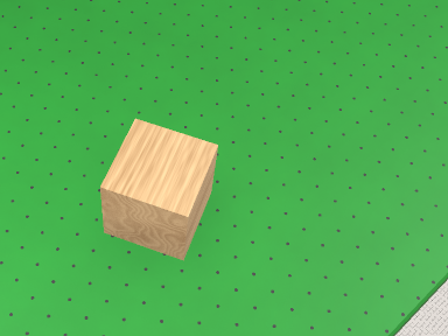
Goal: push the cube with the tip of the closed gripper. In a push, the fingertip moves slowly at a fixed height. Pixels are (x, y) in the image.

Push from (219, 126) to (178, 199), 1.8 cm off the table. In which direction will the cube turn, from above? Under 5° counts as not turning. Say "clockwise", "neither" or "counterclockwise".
clockwise

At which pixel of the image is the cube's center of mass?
(159, 190)

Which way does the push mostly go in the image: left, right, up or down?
down
